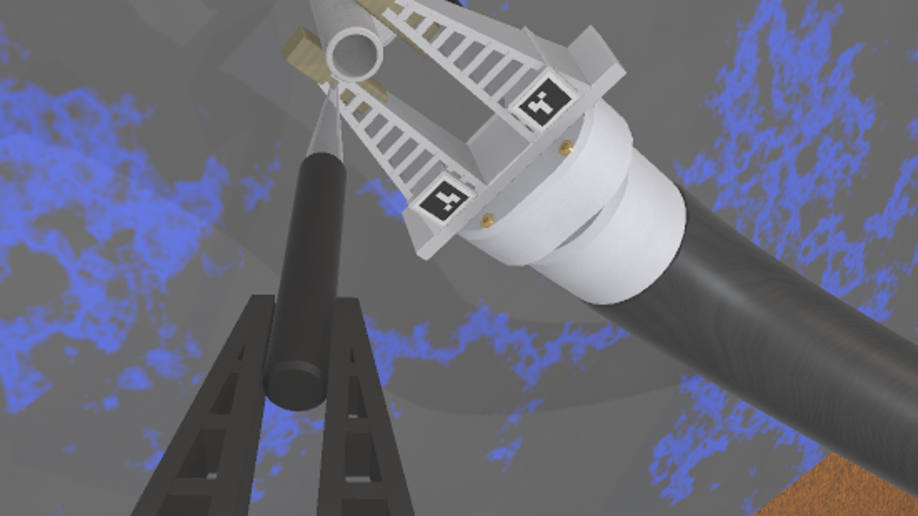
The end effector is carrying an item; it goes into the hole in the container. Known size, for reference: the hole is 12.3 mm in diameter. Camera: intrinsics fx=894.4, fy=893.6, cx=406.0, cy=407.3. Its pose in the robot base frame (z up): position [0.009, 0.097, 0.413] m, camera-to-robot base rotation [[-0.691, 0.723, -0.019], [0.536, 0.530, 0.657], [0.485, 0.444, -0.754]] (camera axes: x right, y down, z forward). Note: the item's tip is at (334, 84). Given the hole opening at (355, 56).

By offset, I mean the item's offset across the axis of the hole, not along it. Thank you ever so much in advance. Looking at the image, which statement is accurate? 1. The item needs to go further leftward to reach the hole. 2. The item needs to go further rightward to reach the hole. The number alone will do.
2

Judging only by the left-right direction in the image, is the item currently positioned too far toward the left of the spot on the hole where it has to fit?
Yes

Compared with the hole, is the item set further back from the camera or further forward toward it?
Further back

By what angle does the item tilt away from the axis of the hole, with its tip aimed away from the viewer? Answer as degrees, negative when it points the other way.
11

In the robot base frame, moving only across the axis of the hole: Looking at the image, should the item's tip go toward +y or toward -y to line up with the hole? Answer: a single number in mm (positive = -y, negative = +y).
2.6

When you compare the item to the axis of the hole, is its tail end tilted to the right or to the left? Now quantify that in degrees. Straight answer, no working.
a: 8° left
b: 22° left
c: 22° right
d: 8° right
a

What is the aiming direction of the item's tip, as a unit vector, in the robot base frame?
[-0.48, 0.14, -0.87]

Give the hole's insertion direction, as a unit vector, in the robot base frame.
[-0.42, -0.09, -0.90]

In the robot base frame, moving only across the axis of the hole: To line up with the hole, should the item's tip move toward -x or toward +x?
-x

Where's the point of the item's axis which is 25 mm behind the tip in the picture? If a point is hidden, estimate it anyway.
(329, 122)

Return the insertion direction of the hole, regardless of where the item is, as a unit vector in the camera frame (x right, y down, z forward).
[-0.20, -0.75, 0.63]

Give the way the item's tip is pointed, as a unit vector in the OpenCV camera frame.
[-0.01, -0.65, 0.76]

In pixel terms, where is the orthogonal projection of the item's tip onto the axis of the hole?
(355, 58)

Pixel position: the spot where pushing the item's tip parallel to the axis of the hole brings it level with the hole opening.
(333, 82)
